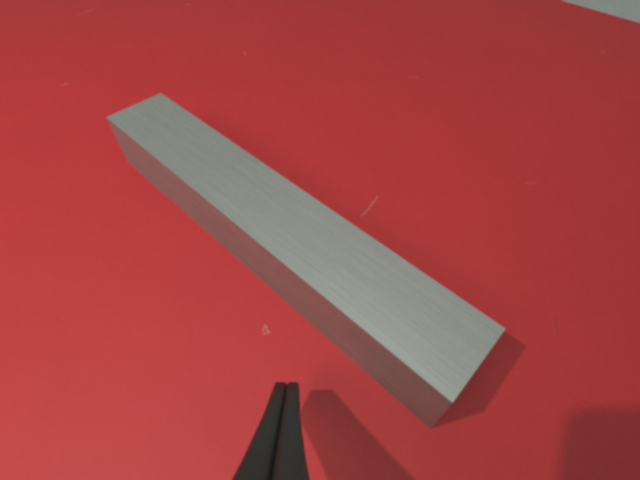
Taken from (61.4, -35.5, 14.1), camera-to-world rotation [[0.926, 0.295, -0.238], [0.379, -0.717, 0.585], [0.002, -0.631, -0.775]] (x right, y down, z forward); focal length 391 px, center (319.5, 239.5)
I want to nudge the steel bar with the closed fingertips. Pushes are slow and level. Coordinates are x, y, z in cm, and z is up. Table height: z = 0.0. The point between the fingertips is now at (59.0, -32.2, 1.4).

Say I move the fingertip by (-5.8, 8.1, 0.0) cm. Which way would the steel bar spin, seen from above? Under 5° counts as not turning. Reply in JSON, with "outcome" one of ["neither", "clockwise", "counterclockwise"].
{"outcome": "neither"}
